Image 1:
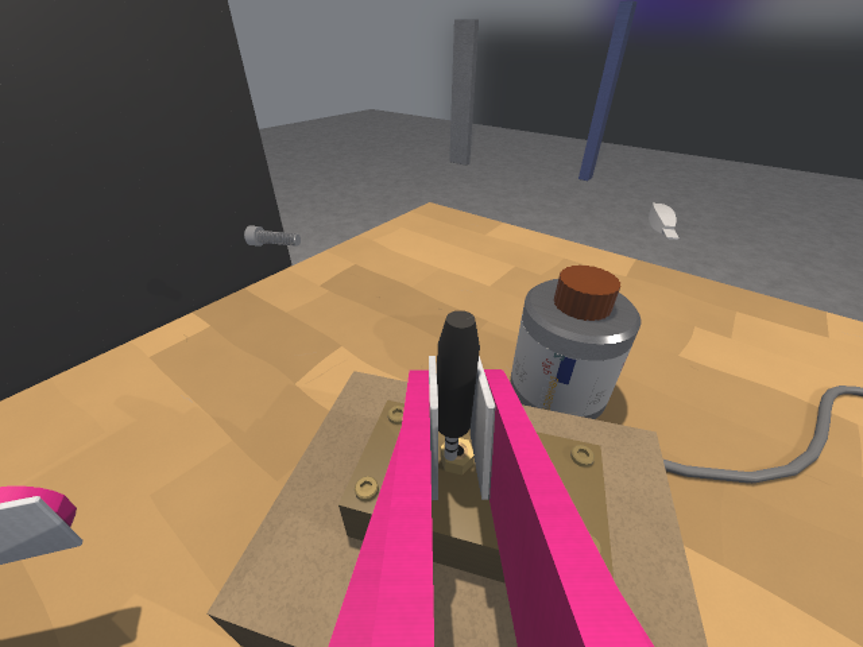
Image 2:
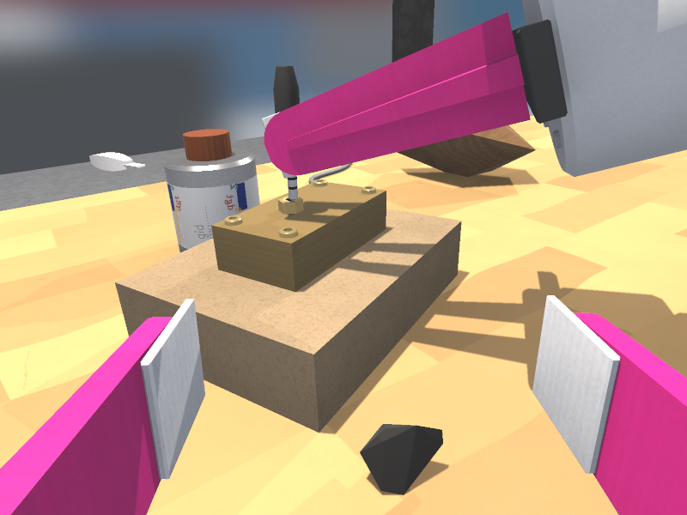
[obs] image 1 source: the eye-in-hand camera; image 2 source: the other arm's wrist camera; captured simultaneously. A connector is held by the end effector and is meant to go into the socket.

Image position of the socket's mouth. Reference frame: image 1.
(457, 450)
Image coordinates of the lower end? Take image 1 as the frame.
(450, 456)
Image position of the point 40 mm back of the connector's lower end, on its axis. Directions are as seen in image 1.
(458, 342)
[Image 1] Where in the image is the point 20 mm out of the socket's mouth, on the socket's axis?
(461, 401)
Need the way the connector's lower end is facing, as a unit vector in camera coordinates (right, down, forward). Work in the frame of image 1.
[-0.01, 0.79, 0.61]
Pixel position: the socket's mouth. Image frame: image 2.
(290, 199)
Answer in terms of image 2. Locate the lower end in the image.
(293, 199)
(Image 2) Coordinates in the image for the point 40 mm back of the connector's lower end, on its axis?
(285, 85)
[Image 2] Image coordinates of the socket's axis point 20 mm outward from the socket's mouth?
(286, 146)
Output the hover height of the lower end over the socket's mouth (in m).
0.0008 m
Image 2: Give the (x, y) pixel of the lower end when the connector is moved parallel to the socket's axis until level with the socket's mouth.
(293, 201)
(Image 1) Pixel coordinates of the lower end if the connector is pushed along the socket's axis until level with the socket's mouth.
(450, 457)
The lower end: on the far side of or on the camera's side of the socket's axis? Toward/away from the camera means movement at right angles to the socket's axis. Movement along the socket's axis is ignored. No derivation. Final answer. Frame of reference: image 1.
Camera's side
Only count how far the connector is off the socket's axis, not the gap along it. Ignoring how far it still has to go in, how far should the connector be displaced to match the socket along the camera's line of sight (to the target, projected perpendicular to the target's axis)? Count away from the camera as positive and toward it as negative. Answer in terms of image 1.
+2.4 mm
